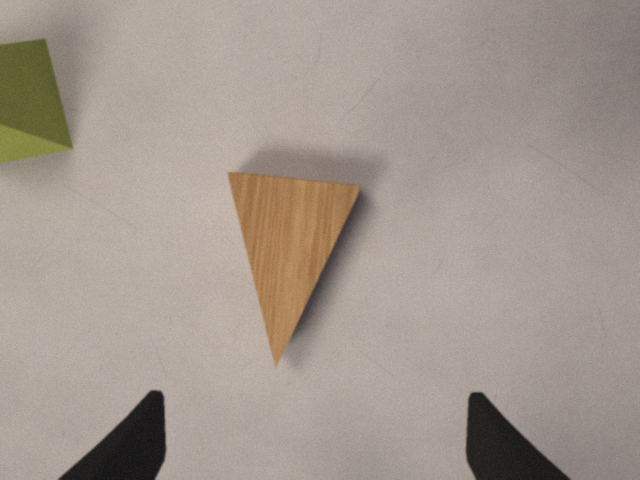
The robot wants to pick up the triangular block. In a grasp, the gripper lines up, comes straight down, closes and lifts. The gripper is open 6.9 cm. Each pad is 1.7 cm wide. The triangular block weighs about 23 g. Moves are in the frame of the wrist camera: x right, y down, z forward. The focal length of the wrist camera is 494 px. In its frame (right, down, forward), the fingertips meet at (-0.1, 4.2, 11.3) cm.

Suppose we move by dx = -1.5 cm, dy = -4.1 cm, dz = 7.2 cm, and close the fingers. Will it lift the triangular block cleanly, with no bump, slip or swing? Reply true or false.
false

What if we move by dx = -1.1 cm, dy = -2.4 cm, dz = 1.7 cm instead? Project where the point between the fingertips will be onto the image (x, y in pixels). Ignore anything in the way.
(275, 310)

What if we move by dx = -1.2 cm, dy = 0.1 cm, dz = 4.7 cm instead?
(281, 372)
